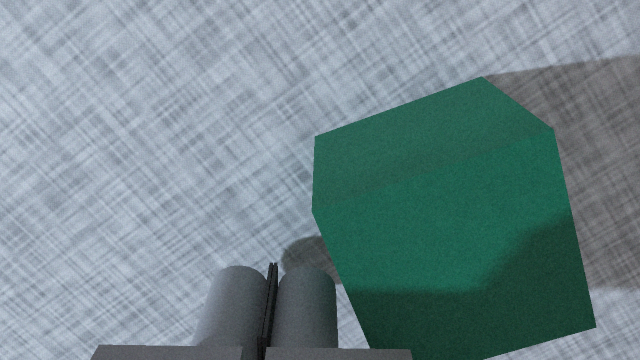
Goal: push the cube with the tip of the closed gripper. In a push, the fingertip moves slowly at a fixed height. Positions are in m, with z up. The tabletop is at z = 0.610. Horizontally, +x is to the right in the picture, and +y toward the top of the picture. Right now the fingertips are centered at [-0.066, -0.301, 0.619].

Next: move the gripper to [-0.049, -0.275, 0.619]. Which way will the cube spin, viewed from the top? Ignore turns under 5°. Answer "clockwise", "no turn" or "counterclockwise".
clockwise

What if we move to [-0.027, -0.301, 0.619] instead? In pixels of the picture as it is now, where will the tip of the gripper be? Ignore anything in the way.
[441, 286]
